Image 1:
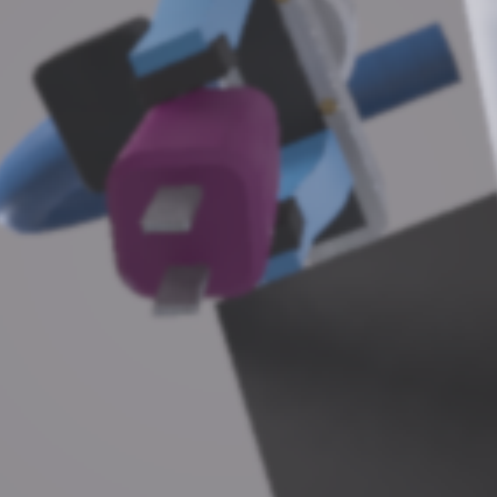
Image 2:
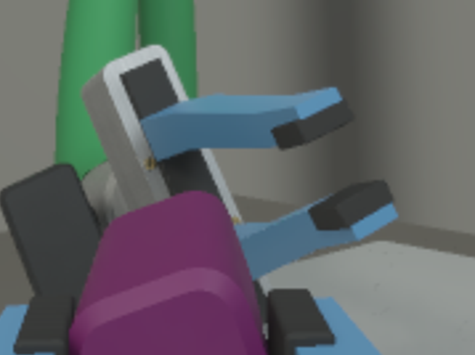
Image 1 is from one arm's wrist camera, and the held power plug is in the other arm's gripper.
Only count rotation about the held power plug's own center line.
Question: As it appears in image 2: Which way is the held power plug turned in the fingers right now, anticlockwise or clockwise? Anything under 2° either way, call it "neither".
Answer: anticlockwise
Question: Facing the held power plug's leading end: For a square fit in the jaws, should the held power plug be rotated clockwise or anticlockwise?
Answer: anticlockwise
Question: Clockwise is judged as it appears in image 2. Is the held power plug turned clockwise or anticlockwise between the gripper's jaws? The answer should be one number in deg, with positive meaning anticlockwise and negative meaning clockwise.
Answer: 19
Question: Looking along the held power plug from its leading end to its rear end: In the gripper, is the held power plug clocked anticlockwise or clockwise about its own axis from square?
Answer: clockwise
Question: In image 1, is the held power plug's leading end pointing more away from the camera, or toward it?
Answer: toward
